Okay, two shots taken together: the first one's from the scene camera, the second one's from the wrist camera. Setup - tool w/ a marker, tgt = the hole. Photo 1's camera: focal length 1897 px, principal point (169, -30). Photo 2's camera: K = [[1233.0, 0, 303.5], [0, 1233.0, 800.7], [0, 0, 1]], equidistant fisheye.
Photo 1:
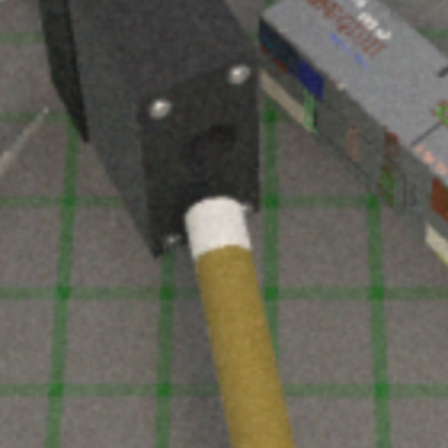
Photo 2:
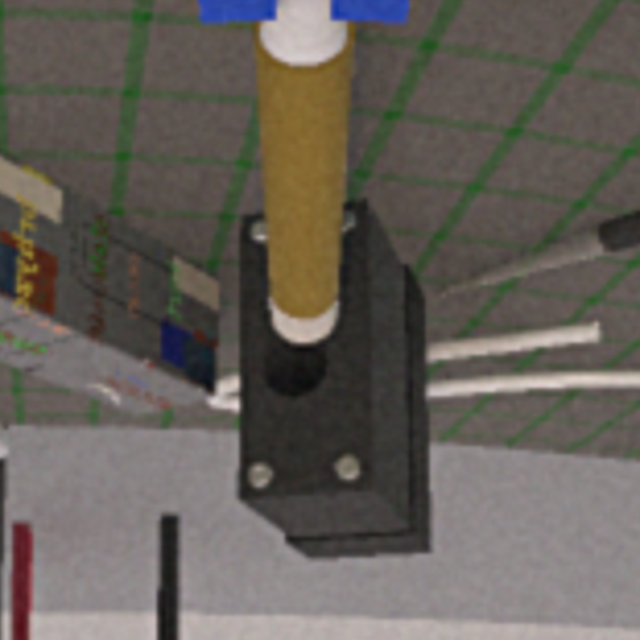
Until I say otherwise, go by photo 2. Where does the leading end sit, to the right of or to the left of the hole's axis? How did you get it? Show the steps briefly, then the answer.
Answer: Leading end at (304, 315), hole at (294, 366)
Gap along the axis ≈ 13.3 mm
Pushed straight in, it lands at (320, 336)
Its miss has a component of 25.4 px to the right
Scale that way ≈ 4.23 px/mm
Offset = 25.4 / 4.23 = 6.0 mm
Final answer: right

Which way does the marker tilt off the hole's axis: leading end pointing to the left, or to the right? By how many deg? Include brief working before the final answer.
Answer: Leading end at (304, 315)
50 mm back along its center line: (304, 212)
If it were straight, that would be at (228, 216)
The difference has a component of 73.0 px to the right
At about 5.3 px/mm, that's 73.0 / 5.3 = 13.8 mm
Its rear end leans asin(13.8 / 50) = 16° that way, so its leading end points to the left
Final answer: 16° left

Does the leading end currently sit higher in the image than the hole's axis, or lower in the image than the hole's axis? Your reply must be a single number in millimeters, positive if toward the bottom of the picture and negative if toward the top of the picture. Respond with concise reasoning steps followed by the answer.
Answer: Leading end at (304, 315), hole at (294, 366)
Gap along the axis ≈ 13.3 mm
Pushed straight in, it lands at (320, 336)
Its miss has a component of 27.4 px toward the top of the picture
Scale that way ≈ 3.99 px/mm
Offset = 27.4 / 3.99 = 6.9 mm
Final answer: -6.9
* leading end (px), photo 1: (213, 211)
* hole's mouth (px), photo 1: (210, 145)
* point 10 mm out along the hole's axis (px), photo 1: (228, 176)
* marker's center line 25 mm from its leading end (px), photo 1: (232, 301)
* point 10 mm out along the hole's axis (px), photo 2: (282, 351)
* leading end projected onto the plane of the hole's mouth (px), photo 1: (189, 169)

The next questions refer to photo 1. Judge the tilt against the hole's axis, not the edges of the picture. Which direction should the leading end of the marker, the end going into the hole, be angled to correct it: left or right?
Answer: left
